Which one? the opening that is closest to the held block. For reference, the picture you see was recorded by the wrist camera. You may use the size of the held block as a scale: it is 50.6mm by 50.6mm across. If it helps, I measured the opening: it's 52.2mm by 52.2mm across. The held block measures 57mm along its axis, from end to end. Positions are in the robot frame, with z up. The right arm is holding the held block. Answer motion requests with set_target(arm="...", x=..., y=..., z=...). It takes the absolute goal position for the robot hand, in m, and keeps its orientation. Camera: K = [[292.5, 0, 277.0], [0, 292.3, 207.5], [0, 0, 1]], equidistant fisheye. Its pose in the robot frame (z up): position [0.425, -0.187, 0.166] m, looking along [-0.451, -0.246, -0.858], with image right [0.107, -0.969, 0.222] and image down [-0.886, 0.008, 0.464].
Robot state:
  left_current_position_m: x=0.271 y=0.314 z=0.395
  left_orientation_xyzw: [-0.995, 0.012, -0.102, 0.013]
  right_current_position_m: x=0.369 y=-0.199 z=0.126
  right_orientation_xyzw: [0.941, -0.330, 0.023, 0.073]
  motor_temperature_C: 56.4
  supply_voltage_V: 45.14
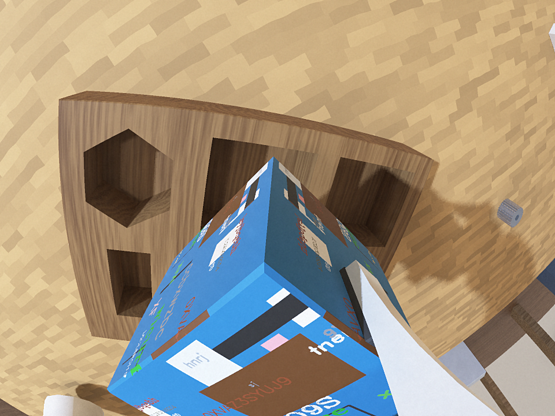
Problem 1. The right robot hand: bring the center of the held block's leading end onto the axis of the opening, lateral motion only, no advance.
set_target(arm="right", x=0.368, y=-0.202, z=0.126)

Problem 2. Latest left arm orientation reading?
[-0.995, 0.012, -0.102, 0.013]
